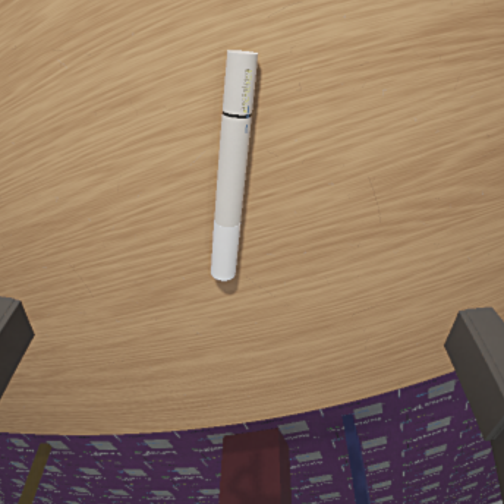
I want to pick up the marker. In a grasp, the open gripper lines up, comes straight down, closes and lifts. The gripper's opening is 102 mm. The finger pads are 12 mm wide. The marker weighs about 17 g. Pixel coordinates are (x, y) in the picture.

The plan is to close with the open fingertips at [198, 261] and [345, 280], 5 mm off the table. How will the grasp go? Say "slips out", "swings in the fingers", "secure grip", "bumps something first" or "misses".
secure grip
